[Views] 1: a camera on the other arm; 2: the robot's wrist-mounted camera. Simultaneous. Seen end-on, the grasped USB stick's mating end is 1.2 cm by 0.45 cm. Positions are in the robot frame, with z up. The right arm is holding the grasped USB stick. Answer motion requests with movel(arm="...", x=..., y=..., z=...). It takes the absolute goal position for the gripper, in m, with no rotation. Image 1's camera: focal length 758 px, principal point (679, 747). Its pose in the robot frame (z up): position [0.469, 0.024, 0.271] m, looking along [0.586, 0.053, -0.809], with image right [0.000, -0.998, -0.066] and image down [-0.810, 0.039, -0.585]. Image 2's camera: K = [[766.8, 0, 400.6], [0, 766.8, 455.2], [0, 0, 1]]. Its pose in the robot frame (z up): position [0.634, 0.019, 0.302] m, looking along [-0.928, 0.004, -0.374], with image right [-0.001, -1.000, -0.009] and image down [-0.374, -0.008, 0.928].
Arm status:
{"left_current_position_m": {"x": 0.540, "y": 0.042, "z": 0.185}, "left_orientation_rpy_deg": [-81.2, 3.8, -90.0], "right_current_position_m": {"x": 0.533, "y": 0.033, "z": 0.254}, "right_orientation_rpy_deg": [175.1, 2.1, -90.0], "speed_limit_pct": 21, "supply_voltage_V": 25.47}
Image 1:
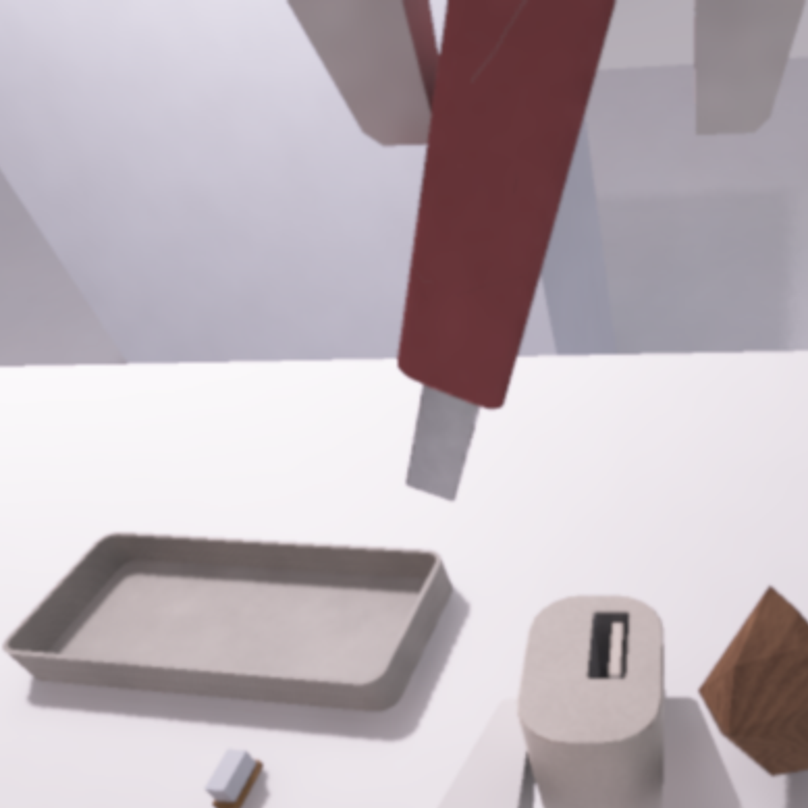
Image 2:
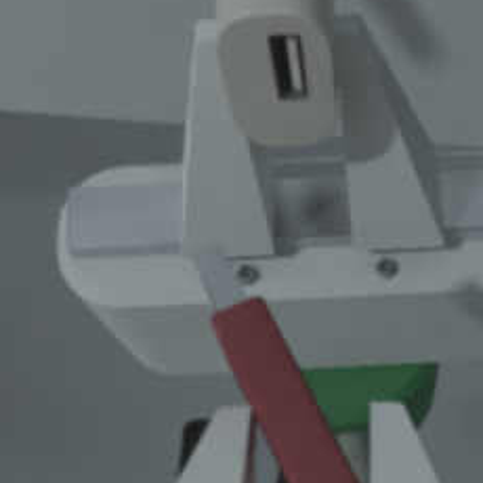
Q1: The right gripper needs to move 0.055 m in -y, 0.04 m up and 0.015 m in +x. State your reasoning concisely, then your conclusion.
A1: Now at {"x": 0.533, "y": 0.033, "z": 0.254}
Move by {"x": 0.015, "y": -0.055, "z": 0.040}
x: 0.533 + 0.015 = 0.548
y: 0.033 - 0.055 = -0.022
z: 0.254 + 0.040 = 0.294
Final answer: movel(arm="right", x=0.548, y=-0.022, z=0.294)

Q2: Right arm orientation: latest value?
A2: [175.1, 2.1, -90.0]
